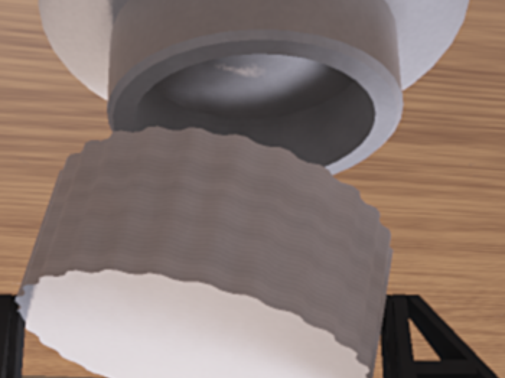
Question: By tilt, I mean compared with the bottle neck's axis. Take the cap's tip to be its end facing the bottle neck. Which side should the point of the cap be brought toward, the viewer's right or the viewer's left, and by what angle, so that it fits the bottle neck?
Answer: The viewer's left, 13°

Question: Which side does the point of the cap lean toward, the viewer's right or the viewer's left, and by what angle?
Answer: The viewer's right, 13°

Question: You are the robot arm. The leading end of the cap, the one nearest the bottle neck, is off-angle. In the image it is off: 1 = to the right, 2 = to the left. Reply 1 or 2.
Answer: 1

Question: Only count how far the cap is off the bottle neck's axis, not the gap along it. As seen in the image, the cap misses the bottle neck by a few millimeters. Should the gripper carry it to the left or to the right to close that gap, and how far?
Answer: To the right, 4.4 mm

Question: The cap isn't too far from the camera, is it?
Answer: Yes, it is.

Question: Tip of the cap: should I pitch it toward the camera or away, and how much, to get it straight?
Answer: Toward, 5°
